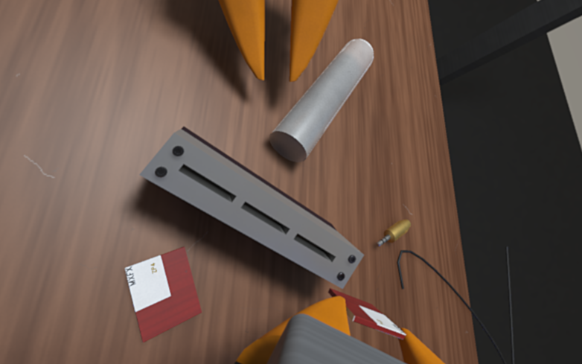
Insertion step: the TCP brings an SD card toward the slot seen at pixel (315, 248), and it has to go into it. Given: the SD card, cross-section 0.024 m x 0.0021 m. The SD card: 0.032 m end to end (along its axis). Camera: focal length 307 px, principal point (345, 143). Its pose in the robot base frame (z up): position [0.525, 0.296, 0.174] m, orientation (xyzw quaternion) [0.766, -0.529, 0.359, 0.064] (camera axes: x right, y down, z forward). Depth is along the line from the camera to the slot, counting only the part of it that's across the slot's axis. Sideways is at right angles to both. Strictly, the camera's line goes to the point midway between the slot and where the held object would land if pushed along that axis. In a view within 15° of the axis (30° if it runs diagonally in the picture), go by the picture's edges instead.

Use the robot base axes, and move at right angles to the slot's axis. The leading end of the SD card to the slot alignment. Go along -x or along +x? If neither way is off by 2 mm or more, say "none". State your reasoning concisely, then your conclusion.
Move right ≈ 1.9 mm, along [0.79, -0.45, 0.42]
Move to the far side ≈ -25.7 mm, along [-0.44, -0.89, -0.13]
x: 1.9 × 0.79 + -25.7 × -0.44 = 12.8 mm
Answer: +x
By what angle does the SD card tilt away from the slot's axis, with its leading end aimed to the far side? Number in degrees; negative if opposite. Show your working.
Leading end at (350, 298)
30 mm back along its center line: (377, 325)
If it were straight, that would be at (382, 339)
The difference has a component of 11.8 px to the near side
At about 1.98 px/mm, that's 11.8 / 1.98 = 6.0 mm
Its rear end leans asin(6.0 / 30) = 12° that way, so its leading end points to the far side
Answer: +12
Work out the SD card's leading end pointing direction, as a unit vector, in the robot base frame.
[0.29, -0.23, -0.93]
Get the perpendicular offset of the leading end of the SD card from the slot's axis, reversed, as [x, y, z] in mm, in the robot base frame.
[12.7, 22.0, 4.1]
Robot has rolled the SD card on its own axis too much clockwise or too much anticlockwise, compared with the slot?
anticlockwise
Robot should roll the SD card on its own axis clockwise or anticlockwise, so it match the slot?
clockwise
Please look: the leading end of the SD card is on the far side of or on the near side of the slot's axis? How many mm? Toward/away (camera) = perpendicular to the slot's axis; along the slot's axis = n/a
Far side, 25.7 mm
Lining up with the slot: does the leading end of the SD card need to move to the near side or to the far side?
Near side
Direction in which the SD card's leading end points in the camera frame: [-0.34, 0.11, 0.93]
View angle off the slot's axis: 30°
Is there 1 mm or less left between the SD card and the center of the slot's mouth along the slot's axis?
No
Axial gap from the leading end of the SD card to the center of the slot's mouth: 12.8 mm
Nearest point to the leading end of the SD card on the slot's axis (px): (324, 259)
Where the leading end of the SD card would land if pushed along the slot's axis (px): (339, 284)
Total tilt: 12°
